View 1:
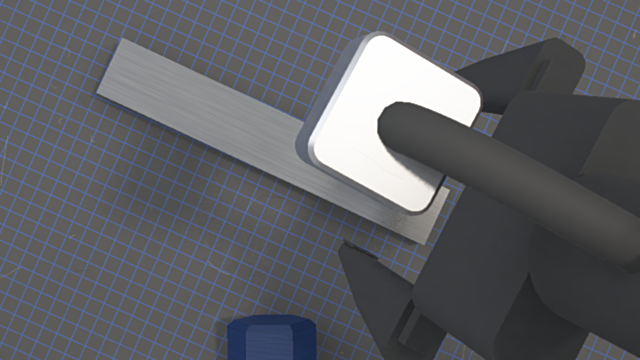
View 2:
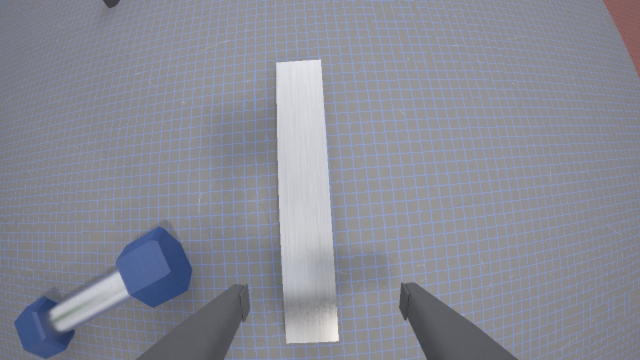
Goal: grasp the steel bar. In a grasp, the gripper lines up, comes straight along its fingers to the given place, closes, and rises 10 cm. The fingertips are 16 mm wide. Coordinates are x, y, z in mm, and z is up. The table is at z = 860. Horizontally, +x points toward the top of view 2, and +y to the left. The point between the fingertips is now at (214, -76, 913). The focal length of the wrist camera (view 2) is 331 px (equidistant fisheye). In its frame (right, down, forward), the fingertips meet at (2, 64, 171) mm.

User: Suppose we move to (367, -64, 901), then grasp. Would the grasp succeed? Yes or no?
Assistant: No

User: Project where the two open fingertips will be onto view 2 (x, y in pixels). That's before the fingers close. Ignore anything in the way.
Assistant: (247, 60) and (367, 58)
